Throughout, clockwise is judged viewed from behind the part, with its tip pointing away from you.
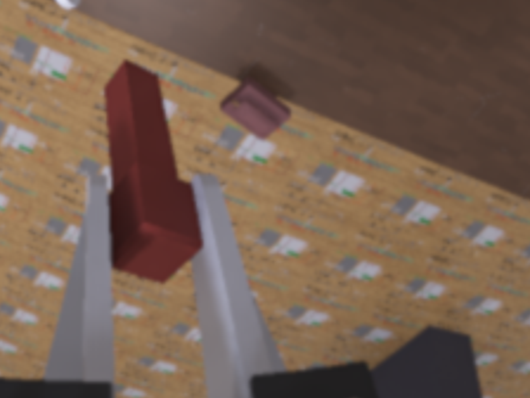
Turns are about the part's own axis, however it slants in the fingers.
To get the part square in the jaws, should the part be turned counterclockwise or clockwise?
counterclockwise
